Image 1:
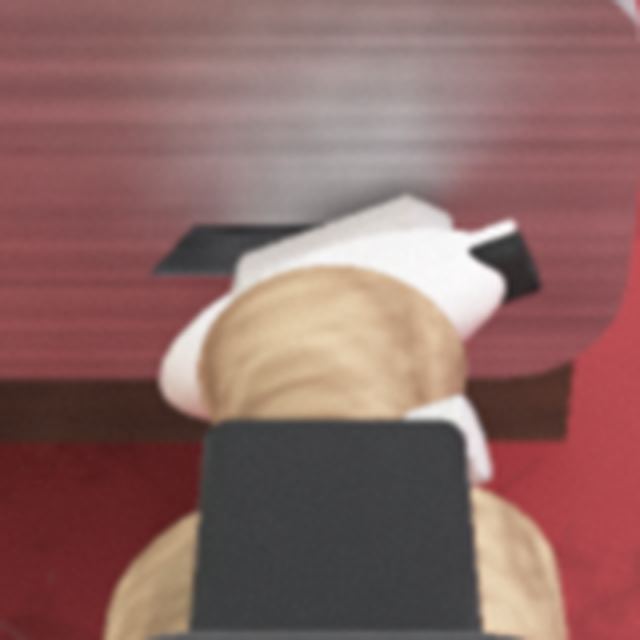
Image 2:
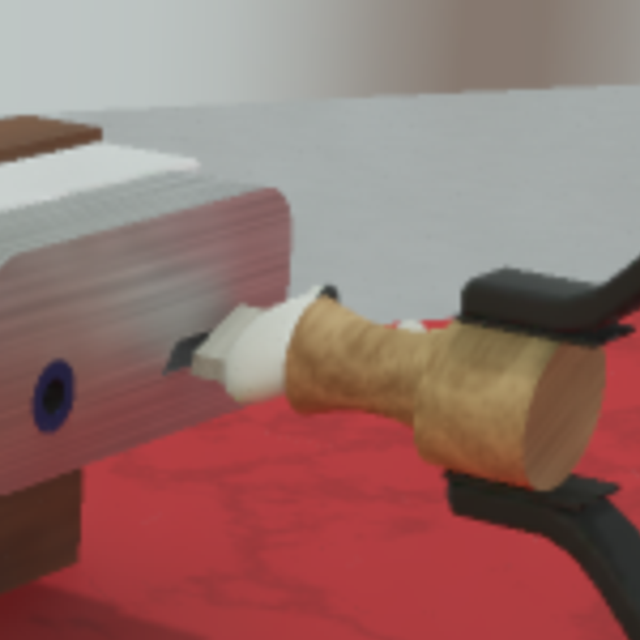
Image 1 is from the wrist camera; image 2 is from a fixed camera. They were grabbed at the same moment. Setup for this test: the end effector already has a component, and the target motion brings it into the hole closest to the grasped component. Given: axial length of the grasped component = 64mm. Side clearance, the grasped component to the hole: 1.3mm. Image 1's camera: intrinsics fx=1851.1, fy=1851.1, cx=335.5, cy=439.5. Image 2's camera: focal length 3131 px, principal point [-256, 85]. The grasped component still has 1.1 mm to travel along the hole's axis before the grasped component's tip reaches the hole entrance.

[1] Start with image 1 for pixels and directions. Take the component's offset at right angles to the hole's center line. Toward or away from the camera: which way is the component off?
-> Toward the camera
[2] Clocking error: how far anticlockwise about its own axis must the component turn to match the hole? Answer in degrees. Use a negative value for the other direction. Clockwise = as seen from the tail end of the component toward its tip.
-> -23
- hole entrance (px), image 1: [295, 249]
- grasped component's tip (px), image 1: [331, 238]
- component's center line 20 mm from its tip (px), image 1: [331, 383]
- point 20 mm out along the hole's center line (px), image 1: [290, 393]
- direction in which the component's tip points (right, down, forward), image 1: [0.00, -0.63, 0.78]
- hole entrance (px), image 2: [202, 347]
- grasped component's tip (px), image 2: [217, 335]
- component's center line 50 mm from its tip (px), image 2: [484, 392]
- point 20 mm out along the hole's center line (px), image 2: [305, 370]
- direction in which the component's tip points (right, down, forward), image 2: [-0.77, -0.13, 0.62]
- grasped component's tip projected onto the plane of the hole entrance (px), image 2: [212, 334]
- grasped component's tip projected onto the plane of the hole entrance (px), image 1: [331, 231]
